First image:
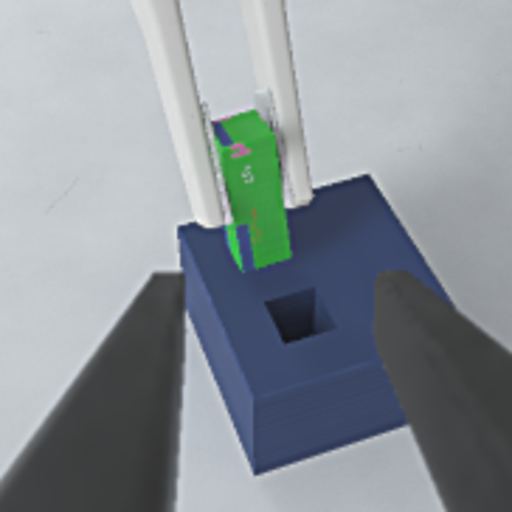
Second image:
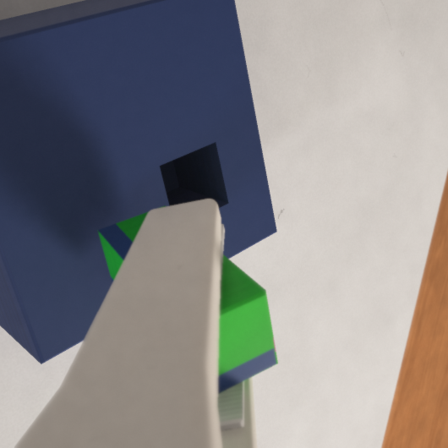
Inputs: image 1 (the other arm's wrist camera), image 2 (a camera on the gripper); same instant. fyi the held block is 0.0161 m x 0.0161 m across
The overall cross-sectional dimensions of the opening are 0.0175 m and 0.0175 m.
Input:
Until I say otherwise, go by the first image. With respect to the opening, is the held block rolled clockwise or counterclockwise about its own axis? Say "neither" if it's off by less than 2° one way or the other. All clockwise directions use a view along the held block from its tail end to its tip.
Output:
neither

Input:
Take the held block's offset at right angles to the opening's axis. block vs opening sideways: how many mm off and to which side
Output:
13.1 mm, left

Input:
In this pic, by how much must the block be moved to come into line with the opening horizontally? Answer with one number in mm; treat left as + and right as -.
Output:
-13.1 mm

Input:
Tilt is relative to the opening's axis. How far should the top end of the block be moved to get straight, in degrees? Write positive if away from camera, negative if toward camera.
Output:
-10°

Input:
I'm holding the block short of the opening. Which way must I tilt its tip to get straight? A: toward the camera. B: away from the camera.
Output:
B

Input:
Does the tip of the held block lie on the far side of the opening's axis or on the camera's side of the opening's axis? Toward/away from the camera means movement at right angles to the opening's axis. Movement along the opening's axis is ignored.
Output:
Far side

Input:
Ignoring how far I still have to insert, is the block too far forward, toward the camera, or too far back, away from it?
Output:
It's too far back.

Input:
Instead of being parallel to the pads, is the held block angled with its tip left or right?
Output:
Right

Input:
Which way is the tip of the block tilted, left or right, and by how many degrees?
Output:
Right, 7 degrees
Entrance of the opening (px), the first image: (300, 314)
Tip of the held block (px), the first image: (258, 251)
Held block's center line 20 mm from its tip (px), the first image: (250, 201)
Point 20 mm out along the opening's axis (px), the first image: (301, 273)
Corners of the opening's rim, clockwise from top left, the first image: (263, 301), (315, 286), (337, 328), (284, 344)
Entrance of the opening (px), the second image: (195, 185)
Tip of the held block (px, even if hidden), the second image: (139, 247)
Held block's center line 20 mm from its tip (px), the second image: (173, 283)
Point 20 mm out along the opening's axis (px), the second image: (245, 201)
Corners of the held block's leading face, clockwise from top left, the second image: (99, 230), (162, 207), (175, 263), (115, 287)
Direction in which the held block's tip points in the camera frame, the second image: [-0.51, -0.30, 0.81]
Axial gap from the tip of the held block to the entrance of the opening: 7.2 mm
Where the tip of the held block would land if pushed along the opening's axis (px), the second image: (123, 240)
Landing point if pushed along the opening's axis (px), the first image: (258, 266)
